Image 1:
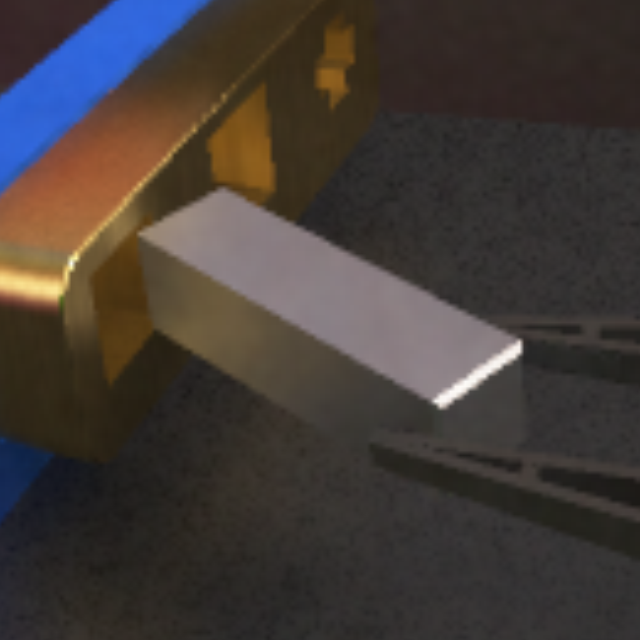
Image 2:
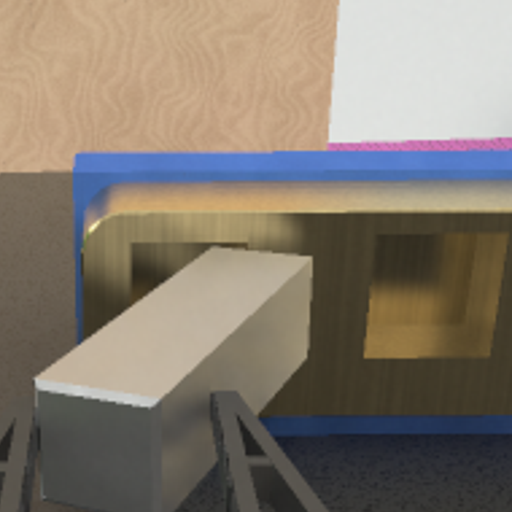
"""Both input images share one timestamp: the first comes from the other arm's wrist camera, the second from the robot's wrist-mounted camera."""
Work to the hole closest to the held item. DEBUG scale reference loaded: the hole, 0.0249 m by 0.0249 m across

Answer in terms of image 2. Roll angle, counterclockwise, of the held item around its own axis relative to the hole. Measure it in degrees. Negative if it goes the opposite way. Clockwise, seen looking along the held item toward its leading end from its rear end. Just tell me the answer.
1
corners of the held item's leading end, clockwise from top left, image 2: (220, 251), (308, 260), (303, 349), (218, 337)
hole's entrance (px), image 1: (129, 298)
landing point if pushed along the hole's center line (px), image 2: (259, 293)
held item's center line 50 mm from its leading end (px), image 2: (172, 383)
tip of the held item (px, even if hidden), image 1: (183, 255)
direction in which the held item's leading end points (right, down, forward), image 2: [0.42, -0.43, 0.80]
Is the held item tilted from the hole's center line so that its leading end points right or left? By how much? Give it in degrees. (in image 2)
right, 24°
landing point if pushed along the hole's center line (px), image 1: (164, 251)
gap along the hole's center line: 4 mm
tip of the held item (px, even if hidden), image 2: (262, 300)
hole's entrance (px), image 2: (188, 298)
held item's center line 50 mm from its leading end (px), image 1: (355, 352)
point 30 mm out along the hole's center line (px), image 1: (269, 323)
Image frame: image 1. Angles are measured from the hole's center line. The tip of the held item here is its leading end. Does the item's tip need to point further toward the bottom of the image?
Yes
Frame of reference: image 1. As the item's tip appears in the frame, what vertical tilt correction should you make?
Tip tilted down
